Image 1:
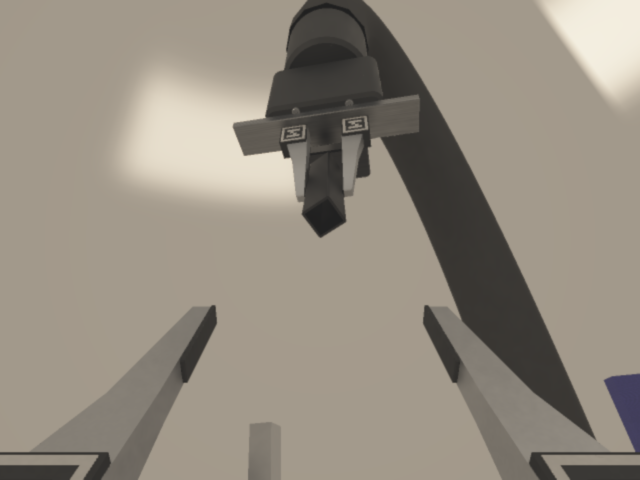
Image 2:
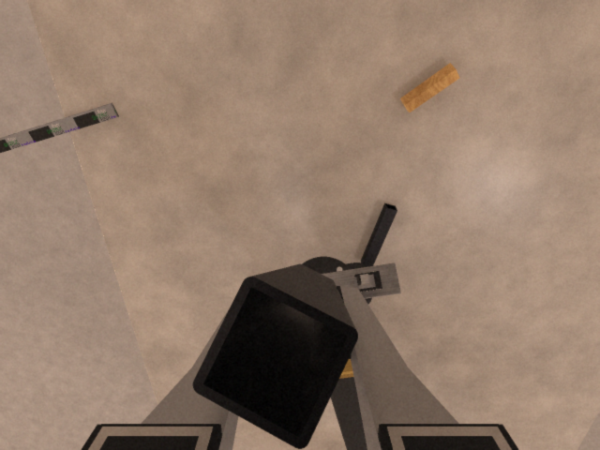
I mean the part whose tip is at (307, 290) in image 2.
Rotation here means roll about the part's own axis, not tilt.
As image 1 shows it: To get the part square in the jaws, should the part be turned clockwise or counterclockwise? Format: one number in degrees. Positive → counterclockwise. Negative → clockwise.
-26
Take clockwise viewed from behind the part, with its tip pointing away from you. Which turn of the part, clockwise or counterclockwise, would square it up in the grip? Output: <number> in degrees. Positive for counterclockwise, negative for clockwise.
26
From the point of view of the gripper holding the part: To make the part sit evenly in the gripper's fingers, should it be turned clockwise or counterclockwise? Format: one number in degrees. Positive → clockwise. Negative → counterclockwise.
-26
